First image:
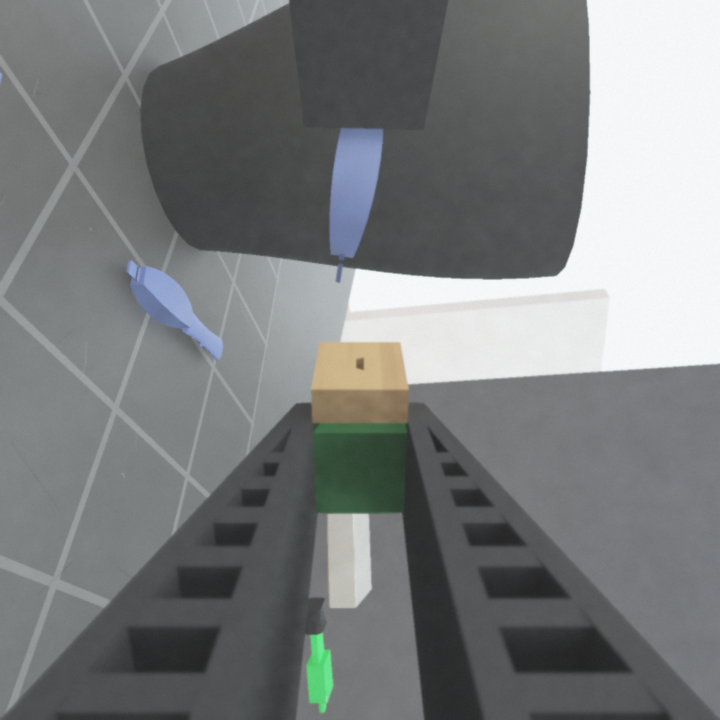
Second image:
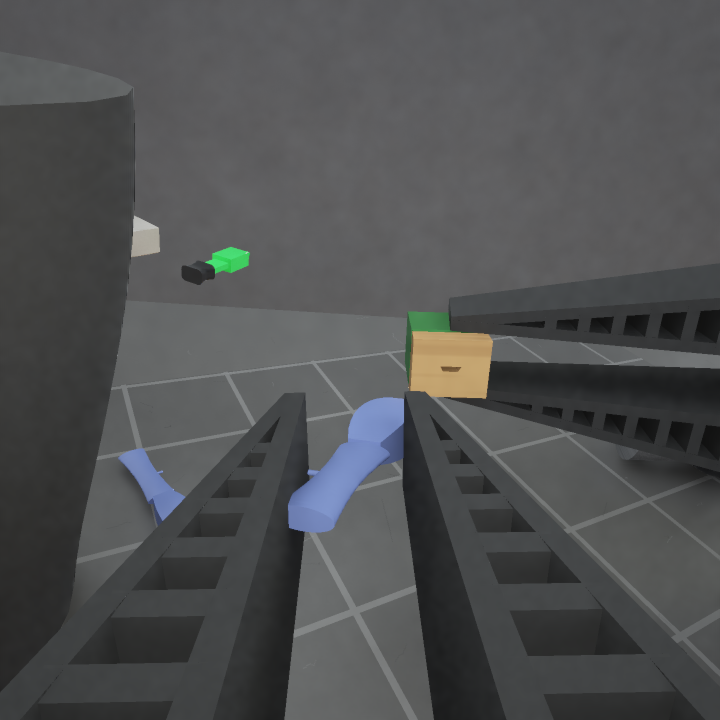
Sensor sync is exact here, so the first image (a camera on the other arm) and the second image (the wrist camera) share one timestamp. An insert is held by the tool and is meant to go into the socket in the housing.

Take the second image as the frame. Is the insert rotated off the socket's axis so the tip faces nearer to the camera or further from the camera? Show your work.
Tip at (410, 402)
50 mm back along its center line: (317, 501)
If it were straight, that would be at (436, 574)
The difference has a component of 80.6 px nearer to the camera
At about 6.58 px/mm, that's 80.6 / 6.58 = 12.2 mm
Its back end leans asin(12.2 / 50) = 14° that way, so its tip points further from the camera
Answer: Further
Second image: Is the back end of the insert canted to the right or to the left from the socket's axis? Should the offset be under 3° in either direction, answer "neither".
Left
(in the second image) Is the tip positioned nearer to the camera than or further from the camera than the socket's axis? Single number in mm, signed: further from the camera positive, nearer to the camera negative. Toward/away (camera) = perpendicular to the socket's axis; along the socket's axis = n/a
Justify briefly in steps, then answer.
The second image: tip at (410, 402), socket at (450, 369)
The first image: tip at (337, 282), socket at (360, 363)
Let g be the gap along the axis, d the offset away from the second image's camera, and s the offset to the right in the second image
s ≈ -10.3 mm
In the second image it looks 3.8 mm out along the axis: 0.4 g + 0.91 d + 0.1 s = 3.8
In the first image it looks 13.5 mm out along the axis: 0.91 g - 0.12 d - 0.4 s = 13.5
Solving: g = 10.4 mm, d = 0.7 mm
Answer: 0.7
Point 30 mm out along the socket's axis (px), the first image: (360, 161)
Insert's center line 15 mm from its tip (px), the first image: (352, 190)
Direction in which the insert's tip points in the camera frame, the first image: [-0.16, 0.98, 0.11]
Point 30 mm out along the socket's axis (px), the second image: (473, 433)
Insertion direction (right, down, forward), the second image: [0.02, -0.36, 0.93]
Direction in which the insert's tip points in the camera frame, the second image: [0.32, -0.18, 0.93]
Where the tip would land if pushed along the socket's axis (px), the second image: (407, 382)
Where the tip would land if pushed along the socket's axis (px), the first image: (338, 340)
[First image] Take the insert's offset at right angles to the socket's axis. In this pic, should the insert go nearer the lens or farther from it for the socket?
Nearer
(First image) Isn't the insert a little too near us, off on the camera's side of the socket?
No
